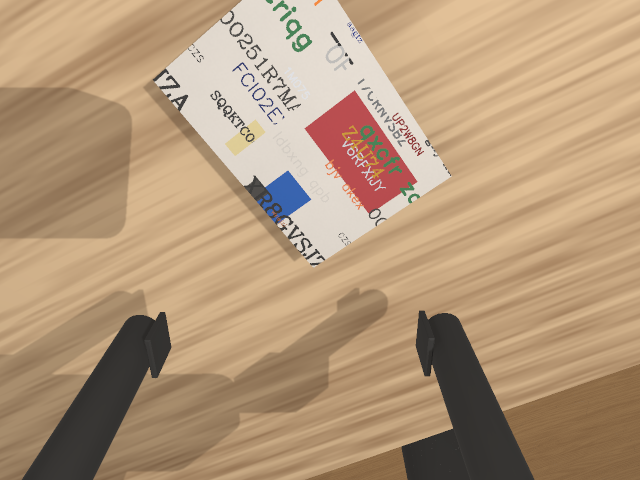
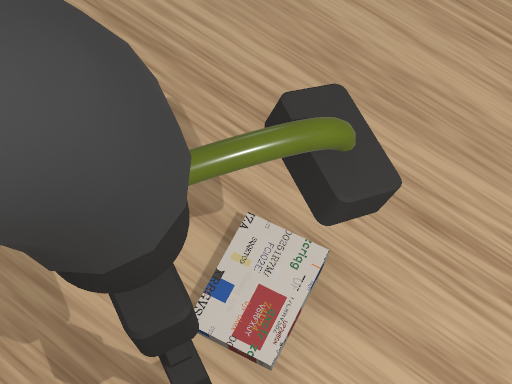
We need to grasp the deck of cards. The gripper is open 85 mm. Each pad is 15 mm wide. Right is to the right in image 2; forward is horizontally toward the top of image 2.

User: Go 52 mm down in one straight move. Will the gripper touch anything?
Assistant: Yes.
